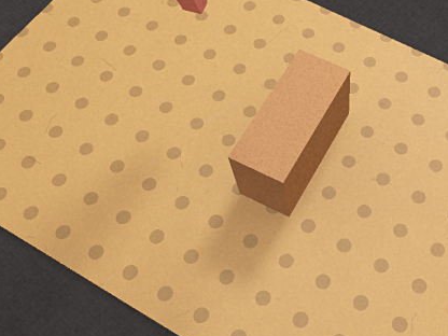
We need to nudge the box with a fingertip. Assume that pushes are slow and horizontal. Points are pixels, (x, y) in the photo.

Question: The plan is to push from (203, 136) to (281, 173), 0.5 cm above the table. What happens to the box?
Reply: It slides, and turns counterclockwise by about 25° (seen from above).
